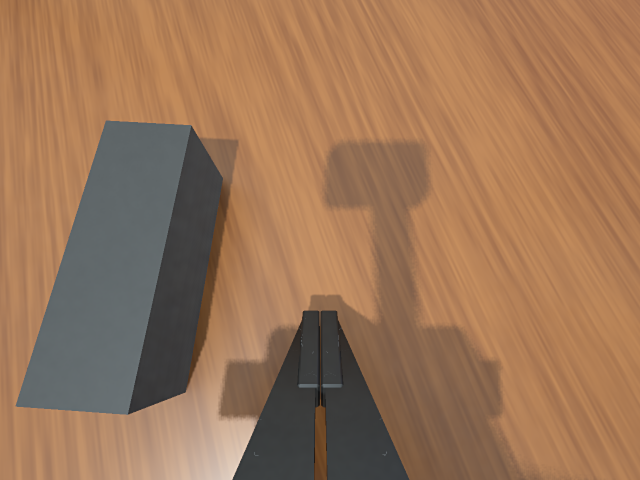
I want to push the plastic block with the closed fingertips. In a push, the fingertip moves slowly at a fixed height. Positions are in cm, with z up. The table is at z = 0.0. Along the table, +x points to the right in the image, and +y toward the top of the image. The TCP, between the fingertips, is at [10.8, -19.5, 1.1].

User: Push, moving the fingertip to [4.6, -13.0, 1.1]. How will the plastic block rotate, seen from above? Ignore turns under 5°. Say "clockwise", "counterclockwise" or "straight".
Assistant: counterclockwise

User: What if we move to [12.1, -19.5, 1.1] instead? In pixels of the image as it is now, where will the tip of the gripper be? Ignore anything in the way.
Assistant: [358, 319]

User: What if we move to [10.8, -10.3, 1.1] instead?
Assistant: [320, 91]
